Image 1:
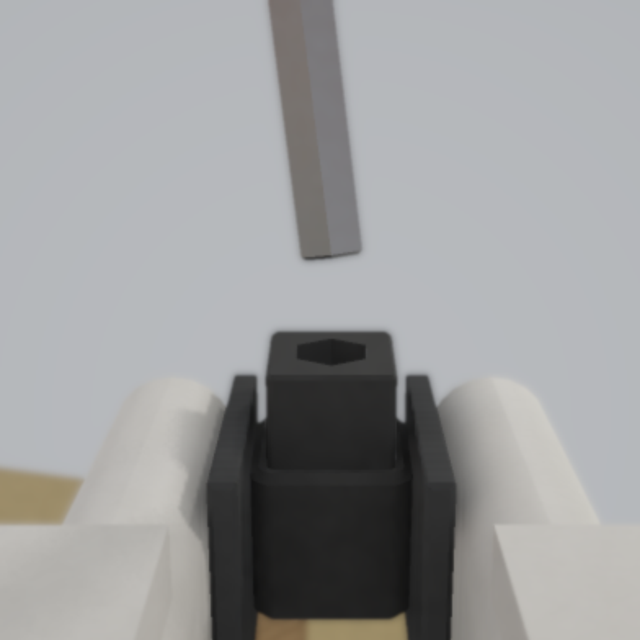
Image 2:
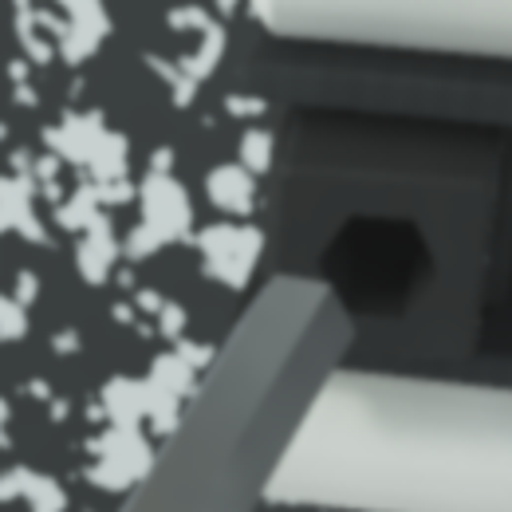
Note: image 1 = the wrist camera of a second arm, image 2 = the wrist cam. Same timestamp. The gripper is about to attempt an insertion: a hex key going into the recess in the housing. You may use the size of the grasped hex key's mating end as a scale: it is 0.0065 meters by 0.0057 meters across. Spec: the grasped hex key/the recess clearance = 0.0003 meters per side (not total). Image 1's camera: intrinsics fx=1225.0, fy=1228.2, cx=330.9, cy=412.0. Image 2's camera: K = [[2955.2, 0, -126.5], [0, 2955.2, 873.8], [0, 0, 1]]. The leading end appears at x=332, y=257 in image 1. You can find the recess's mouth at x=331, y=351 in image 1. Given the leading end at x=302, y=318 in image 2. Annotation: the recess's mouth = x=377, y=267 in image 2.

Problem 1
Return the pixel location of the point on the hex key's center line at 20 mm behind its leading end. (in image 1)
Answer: x=304, y=29
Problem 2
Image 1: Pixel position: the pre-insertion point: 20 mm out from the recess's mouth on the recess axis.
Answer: x=331, y=128
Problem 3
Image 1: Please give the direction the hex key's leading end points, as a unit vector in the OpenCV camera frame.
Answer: [0.12, 0.97, 0.19]
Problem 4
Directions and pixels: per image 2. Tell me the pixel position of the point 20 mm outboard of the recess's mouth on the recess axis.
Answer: x=344, y=424
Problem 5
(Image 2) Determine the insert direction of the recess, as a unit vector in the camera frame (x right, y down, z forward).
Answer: [0.22, -0.59, 0.78]
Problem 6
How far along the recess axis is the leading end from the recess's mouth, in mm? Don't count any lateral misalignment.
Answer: 7.8 mm
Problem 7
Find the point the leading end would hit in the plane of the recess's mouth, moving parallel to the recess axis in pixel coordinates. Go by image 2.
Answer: x=317, y=260
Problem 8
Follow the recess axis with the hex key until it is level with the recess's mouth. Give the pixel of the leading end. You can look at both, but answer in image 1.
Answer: x=332, y=338
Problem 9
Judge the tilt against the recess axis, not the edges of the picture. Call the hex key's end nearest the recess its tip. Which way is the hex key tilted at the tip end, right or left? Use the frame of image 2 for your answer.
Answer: Right
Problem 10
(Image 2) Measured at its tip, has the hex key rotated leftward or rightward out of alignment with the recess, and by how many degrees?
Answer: Rightward, 11°
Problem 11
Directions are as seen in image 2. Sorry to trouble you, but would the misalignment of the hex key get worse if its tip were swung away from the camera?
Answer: No
